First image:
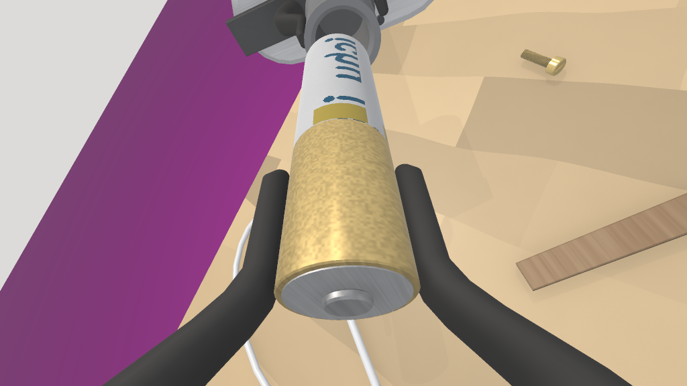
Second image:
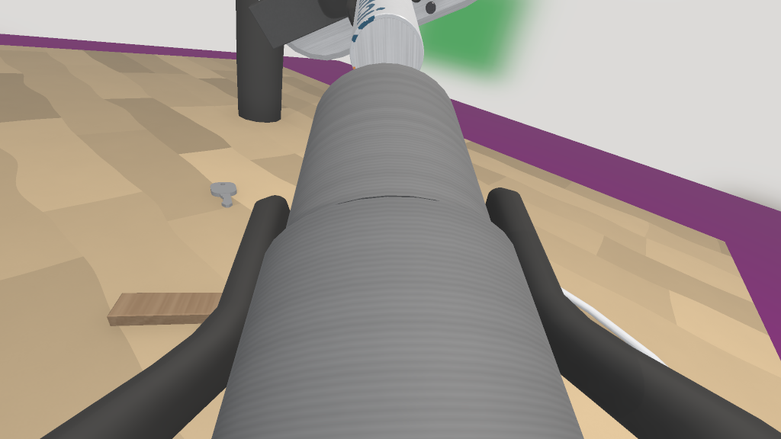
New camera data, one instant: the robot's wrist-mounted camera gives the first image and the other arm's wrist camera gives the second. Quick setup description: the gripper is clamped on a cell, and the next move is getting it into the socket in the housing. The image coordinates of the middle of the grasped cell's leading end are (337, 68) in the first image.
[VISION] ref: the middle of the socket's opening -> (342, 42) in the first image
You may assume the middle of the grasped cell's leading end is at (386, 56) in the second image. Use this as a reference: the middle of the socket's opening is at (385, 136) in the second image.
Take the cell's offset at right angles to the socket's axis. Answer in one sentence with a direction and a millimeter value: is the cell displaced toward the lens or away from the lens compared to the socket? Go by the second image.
It is displaced 4.0 mm toward the lens.
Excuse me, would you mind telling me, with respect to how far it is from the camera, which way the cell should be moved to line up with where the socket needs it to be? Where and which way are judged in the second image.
Farther from the camera
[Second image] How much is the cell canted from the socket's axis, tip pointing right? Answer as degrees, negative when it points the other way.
0
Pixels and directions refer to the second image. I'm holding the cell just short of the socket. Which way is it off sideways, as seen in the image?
Right.
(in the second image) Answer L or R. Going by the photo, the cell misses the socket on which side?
R
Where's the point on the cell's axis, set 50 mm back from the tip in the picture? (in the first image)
(343, 206)
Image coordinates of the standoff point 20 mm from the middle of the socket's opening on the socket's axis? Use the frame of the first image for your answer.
(344, 66)
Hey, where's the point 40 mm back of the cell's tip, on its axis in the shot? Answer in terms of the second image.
(384, 8)
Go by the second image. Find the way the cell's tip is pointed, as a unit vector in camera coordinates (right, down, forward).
[0.03, 0.74, -0.67]
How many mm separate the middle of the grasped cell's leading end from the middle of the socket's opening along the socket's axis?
28.8 mm
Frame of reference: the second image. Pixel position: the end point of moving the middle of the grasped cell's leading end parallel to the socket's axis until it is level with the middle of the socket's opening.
(390, 117)
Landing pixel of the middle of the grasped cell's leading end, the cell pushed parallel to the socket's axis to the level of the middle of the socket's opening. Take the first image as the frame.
(335, 31)
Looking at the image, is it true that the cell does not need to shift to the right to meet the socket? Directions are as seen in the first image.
No
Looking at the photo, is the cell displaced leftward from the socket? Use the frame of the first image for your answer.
Yes
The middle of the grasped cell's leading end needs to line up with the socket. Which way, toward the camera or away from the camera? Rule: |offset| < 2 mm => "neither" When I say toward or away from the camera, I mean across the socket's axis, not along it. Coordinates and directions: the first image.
Away
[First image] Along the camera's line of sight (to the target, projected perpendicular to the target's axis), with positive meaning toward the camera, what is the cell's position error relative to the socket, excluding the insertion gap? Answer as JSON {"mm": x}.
{"mm": 3.5}
